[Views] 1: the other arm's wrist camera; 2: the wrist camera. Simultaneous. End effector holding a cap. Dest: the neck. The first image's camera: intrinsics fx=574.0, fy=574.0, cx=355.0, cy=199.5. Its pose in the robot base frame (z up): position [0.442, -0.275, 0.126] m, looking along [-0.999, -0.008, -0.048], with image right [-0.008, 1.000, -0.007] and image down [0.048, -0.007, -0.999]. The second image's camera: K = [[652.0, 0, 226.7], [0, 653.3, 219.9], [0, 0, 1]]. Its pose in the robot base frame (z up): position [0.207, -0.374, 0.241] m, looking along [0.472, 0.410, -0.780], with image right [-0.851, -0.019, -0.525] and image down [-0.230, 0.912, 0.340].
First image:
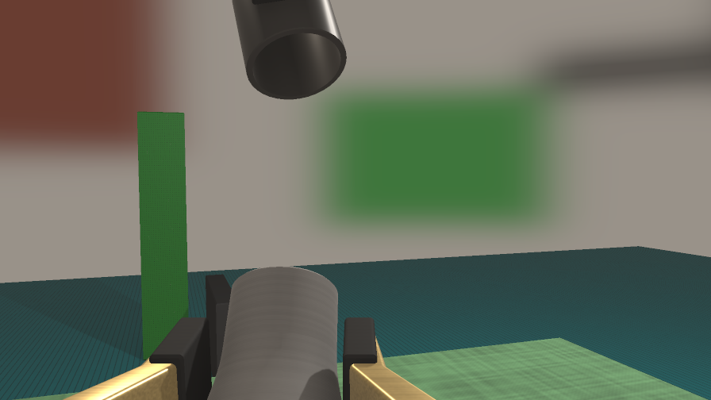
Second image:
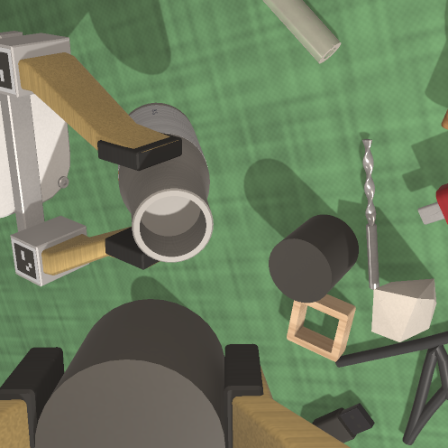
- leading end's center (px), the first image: (297, 66)
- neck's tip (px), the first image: (285, 292)
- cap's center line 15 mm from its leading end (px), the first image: (287, 29)
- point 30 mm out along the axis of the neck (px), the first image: (293, 190)
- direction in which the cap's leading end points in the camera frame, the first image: [0.24, 0.85, -0.47]
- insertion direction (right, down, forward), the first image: [0.00, 0.79, -0.61]
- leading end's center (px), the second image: (152, 369)
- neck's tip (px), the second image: (173, 227)
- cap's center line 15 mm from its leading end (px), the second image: (143, 403)
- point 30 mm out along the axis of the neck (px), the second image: (182, 276)
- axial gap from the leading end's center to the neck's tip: 68 mm
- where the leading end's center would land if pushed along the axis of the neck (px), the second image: (140, 226)
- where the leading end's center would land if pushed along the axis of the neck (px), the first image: (277, 271)
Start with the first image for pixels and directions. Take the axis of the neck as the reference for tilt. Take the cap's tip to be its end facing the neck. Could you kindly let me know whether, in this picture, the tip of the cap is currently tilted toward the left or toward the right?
The tip is tilted toward the right.
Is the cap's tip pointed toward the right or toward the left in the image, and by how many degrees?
Toward the right, 15°
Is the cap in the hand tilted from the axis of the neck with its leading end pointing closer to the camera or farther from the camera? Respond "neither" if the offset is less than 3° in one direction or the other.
farther
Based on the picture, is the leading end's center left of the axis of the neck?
yes
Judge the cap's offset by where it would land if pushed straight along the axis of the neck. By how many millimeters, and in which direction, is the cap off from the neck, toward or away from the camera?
9 mm toward the camera
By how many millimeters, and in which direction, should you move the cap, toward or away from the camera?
9 mm away from the camera
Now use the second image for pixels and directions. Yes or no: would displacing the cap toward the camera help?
No
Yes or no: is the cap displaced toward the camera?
Yes
